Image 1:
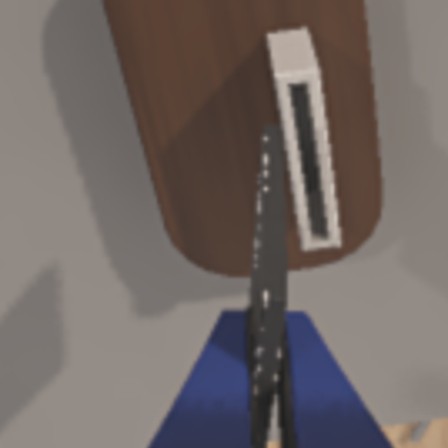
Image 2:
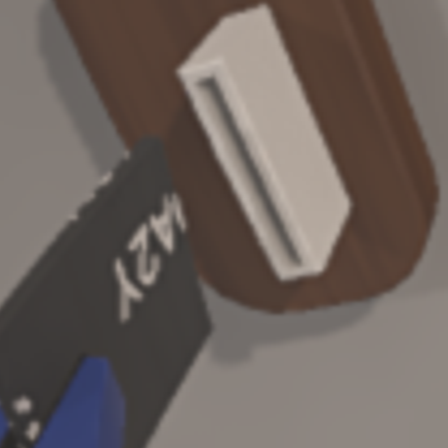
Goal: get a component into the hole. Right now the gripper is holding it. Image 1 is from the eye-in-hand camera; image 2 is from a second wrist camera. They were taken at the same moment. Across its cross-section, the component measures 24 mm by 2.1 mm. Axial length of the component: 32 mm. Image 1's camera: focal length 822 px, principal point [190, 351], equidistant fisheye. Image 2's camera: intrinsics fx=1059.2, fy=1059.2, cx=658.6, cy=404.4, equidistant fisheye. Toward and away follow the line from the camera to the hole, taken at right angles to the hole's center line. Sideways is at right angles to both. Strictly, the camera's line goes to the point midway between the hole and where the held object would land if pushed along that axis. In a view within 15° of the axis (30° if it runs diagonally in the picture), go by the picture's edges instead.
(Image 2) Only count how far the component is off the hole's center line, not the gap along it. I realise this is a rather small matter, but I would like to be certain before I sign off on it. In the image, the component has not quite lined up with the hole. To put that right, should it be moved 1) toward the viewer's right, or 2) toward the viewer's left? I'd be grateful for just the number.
1

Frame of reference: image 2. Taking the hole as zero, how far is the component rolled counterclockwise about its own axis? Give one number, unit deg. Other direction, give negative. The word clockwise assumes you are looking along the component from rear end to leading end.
-13

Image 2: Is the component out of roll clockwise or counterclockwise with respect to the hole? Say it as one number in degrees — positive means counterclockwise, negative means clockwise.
-13

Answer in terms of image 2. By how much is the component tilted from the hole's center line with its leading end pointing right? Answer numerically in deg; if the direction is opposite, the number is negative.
+3

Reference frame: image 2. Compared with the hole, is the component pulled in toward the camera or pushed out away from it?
Pushed out

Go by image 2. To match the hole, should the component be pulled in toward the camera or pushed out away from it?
Pulled in
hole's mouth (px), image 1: [310, 166]
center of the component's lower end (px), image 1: [265, 211]
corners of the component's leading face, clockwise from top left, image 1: [264, 124], [282, 125], [265, 287], [249, 286]
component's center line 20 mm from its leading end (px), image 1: [264, 315]
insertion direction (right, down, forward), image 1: [0.02, -0.69, 0.72]
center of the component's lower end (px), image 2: [179, 236]
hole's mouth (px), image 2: [250, 177]
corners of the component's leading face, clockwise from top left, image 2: [143, 135], [161, 134], [214, 328], [197, 327]
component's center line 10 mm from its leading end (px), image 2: [138, 295]
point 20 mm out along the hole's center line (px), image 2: [183, 294]
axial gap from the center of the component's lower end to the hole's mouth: 7.3 mm
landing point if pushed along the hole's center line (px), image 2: [203, 197]
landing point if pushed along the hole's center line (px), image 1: [262, 180]

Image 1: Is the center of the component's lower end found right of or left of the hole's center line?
left

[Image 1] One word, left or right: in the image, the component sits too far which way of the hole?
left

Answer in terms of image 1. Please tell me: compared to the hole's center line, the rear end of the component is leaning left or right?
left

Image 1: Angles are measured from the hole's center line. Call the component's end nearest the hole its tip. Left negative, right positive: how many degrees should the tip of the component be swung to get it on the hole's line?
-3°
